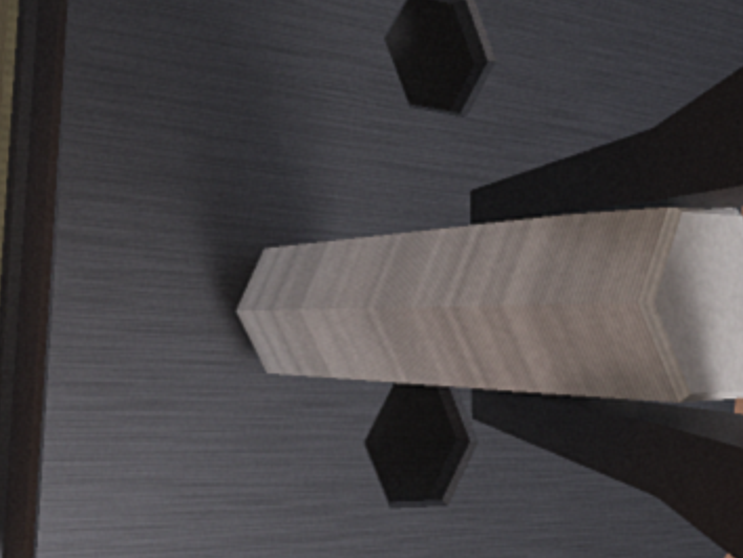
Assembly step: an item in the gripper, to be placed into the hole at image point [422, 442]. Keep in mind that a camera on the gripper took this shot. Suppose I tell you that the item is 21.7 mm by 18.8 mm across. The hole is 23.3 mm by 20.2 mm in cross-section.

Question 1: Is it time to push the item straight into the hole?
Not yet. Tilt the item's tail end 3° down in the image and 3° closer to the camera, pivoting on its leading end. Twist it 3° clockwise, as seen from its tail end. Shift the item 18 mm down in the image and 33 mm farther from the camera. Then guide it straight in.
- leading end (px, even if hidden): [290, 310]
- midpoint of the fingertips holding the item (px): [484, 304]
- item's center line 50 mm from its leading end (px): [588, 304]
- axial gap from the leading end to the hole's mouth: 3 mm
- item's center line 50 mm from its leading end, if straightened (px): [569, 328]
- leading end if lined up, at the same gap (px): [435, 445]
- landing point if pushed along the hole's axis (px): [279, 309]
